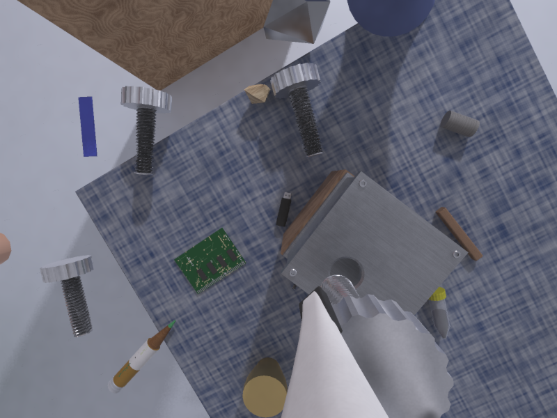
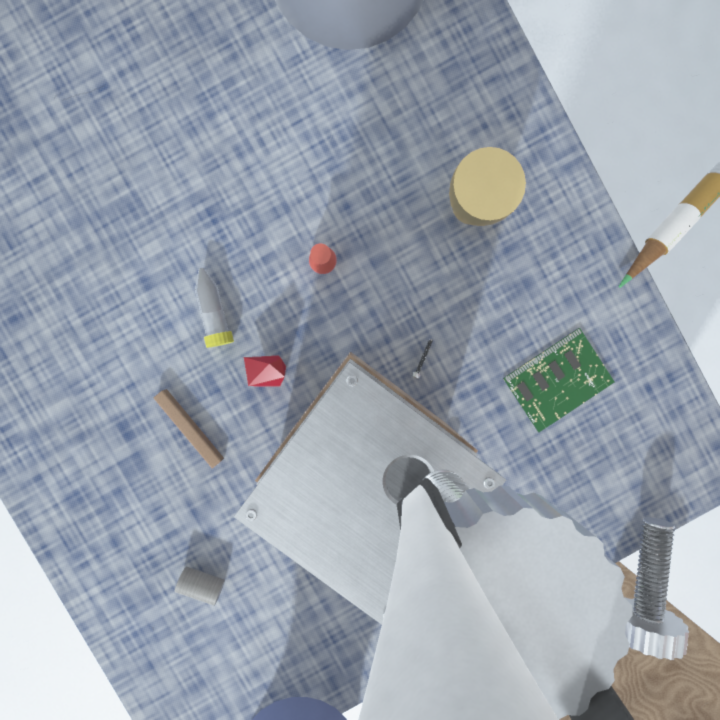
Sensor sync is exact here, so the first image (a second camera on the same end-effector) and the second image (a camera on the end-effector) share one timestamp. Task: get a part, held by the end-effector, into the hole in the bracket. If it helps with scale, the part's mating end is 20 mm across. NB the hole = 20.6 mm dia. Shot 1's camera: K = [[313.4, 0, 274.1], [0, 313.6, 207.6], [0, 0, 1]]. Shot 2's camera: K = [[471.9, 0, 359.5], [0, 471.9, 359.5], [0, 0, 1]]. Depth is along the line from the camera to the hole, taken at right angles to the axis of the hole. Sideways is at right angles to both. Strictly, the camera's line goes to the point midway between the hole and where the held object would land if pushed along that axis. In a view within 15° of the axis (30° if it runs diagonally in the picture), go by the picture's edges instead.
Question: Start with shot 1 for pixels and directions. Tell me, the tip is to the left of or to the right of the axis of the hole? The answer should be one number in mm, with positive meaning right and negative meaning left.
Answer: -10
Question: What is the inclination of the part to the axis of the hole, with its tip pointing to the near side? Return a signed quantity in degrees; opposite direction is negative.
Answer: 0
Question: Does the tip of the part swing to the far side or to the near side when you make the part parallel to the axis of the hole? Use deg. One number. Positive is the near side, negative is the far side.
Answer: 0
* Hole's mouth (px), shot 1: (346, 274)
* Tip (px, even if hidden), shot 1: (336, 290)
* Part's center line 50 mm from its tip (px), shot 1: (353, 333)
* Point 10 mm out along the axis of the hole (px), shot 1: (349, 279)
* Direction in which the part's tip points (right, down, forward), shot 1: [0.05, -0.10, 0.99]
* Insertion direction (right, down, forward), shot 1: [0.05, -0.10, 0.99]
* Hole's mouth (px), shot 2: (409, 481)
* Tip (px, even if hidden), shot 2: (442, 494)
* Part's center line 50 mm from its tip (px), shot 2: (476, 551)
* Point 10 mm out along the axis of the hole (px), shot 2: (412, 488)
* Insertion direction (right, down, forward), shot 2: [-0.02, -0.03, 1.00]
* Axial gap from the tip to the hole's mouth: 24 mm
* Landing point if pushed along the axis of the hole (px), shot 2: (431, 476)
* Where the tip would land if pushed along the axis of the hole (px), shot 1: (331, 277)
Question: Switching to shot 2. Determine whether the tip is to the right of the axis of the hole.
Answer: Yes
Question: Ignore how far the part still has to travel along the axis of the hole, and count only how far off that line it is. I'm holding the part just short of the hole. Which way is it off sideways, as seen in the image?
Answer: Right.
